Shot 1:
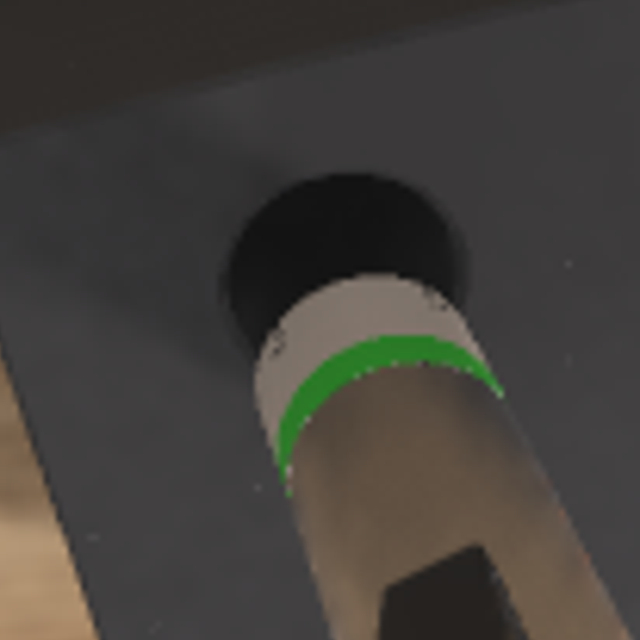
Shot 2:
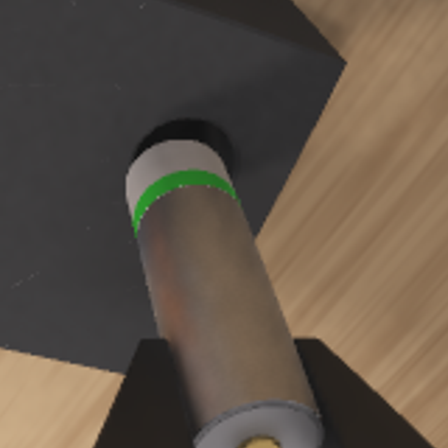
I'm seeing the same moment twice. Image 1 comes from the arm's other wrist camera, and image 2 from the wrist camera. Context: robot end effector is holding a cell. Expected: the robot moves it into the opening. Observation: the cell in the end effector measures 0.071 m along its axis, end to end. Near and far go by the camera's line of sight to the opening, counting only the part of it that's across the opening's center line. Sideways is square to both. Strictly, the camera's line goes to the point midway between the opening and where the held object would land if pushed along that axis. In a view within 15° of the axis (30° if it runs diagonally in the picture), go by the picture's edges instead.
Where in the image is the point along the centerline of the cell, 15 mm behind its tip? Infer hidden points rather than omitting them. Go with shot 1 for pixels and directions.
(401, 459)

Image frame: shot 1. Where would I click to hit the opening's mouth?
(345, 283)

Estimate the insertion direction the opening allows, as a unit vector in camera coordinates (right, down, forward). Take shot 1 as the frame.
[-0.01, -0.62, 0.79]

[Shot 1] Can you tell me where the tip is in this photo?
(365, 374)

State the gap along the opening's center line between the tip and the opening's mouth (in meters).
0.0096

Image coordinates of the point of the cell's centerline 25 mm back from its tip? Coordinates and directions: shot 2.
(200, 258)

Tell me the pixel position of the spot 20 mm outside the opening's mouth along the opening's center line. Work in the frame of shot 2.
(204, 218)

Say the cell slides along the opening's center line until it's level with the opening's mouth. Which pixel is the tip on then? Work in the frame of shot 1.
(347, 324)

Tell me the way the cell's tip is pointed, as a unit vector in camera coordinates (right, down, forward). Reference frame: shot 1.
[-0.04, -0.59, 0.81]

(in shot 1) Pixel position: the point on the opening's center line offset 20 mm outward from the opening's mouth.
(383, 392)

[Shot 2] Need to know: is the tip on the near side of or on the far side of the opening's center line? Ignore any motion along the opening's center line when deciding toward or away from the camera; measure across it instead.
Near side

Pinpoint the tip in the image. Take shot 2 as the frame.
(175, 182)

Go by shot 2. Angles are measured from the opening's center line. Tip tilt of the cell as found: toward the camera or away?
As found, the tip is tilted 3° toward the camera.

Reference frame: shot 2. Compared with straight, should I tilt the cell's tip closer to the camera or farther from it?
Farther from the camera.

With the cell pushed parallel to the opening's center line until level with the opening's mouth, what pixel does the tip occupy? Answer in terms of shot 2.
(167, 159)

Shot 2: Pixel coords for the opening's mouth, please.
(185, 167)
